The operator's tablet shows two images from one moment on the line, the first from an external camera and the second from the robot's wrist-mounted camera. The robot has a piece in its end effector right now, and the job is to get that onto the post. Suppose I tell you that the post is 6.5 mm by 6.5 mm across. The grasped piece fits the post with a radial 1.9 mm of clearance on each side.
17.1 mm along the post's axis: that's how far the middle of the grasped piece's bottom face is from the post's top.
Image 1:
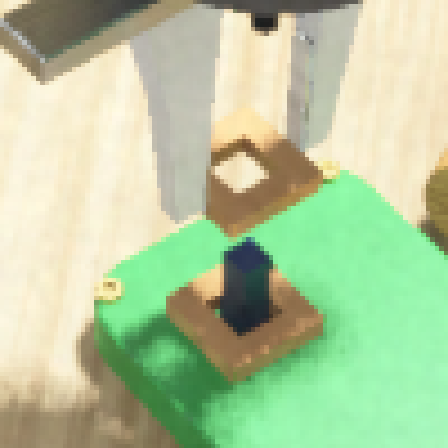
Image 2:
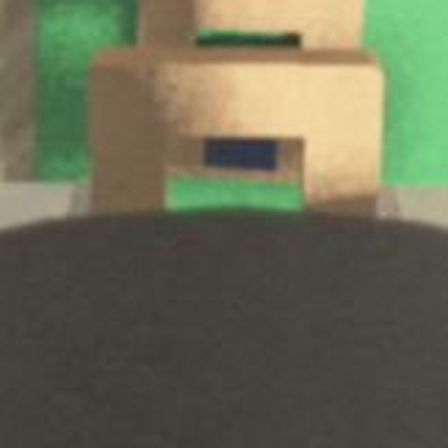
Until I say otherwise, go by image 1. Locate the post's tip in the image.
[247, 255]
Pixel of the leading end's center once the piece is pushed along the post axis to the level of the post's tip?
[235, 243]
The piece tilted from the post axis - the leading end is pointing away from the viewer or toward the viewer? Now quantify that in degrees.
2 deg toward
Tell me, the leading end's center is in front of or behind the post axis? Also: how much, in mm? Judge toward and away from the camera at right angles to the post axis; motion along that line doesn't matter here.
2.5 mm behind
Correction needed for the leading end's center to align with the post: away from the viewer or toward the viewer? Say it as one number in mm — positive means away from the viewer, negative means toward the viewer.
-2.5
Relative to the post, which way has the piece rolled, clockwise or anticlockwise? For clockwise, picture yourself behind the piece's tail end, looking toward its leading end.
anticlockwise
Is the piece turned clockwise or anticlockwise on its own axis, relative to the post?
anticlockwise
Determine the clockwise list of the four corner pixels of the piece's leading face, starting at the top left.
[155, 172], [246, 121], [323, 189], [231, 242]
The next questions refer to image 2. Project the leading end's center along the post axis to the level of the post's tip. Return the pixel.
[242, 100]
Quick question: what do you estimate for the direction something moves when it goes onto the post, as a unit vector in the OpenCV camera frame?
[0.06, -0.37, 0.93]
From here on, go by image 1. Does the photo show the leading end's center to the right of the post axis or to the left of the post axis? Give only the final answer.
left
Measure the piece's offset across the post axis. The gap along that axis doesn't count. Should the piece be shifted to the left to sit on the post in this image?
No
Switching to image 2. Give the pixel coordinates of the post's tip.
[241, 136]
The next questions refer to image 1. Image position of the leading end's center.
[239, 180]
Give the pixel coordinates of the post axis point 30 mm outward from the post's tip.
[254, 143]
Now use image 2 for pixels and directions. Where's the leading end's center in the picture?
[234, 178]
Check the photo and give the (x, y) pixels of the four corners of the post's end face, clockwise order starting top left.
[206, 100], [280, 104], [276, 171], [203, 167]
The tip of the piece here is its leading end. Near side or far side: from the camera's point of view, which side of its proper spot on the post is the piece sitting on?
Near side
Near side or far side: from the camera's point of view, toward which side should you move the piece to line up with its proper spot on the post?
Far side
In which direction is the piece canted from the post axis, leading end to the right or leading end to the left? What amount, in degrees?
2 deg left
